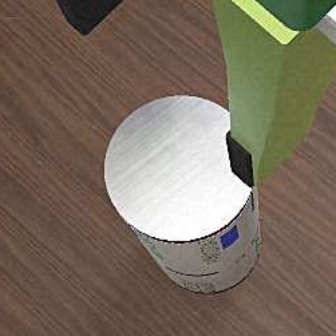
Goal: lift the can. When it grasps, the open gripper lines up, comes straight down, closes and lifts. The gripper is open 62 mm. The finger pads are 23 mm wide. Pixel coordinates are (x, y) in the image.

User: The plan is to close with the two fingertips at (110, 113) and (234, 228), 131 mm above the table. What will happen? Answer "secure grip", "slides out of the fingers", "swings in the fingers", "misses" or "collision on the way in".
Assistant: secure grip
